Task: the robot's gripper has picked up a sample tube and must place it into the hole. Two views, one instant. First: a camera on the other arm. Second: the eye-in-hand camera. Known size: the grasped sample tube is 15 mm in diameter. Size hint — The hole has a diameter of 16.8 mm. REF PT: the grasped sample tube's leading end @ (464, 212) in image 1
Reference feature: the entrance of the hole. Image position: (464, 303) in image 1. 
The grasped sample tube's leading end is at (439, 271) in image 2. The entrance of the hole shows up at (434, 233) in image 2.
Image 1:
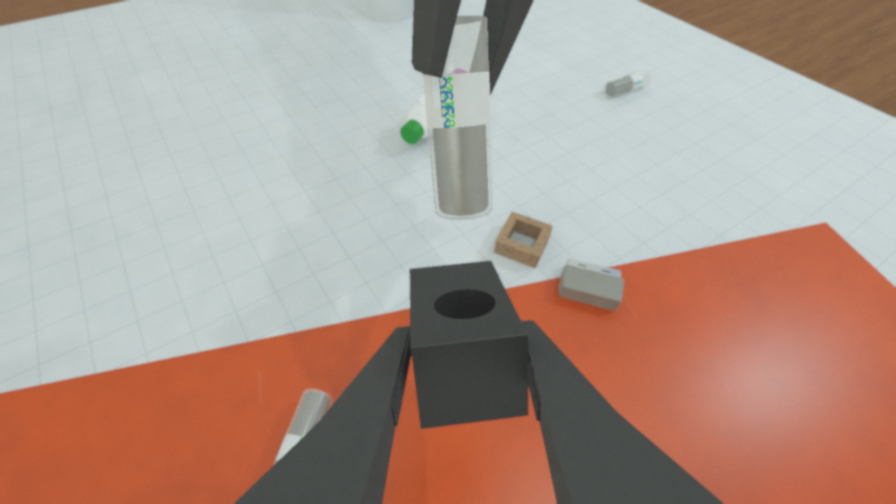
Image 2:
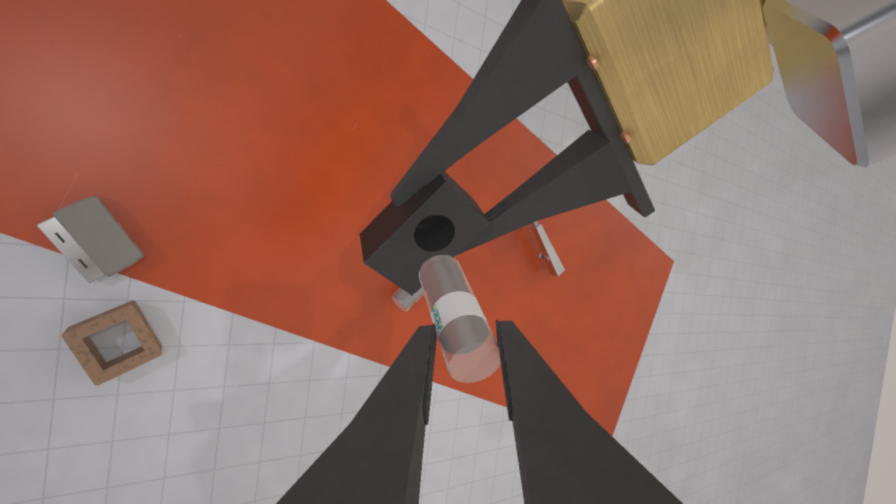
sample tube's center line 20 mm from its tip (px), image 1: (459, 131)
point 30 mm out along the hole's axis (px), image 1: (457, 194)
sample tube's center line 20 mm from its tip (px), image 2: (453, 307)
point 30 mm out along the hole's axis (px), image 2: (453, 276)
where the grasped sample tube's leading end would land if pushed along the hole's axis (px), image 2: (425, 236)
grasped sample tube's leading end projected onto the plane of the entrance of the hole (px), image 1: (469, 296)
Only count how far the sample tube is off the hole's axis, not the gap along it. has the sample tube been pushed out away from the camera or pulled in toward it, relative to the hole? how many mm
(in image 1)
pushed out away from the camera, 3.5 mm
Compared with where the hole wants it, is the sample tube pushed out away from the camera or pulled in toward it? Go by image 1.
Pushed out
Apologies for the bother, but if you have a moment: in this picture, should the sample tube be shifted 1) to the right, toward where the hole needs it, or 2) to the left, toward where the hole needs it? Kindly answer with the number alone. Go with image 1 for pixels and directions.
2
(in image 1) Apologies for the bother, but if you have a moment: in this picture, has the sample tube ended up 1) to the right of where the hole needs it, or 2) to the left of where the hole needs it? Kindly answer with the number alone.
1
